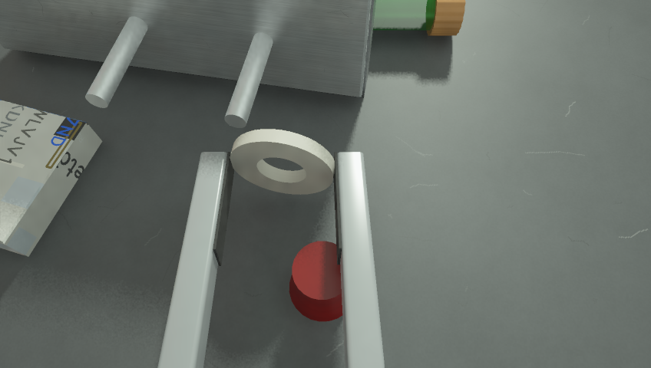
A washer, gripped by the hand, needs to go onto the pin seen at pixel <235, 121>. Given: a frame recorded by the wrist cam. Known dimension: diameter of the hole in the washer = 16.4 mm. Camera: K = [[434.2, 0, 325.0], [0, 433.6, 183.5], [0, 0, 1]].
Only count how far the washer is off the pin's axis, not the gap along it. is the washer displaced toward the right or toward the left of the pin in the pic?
toward the right
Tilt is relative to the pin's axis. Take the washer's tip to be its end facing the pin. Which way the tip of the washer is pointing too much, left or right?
It points too much to the left.
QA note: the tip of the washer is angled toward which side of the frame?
Left
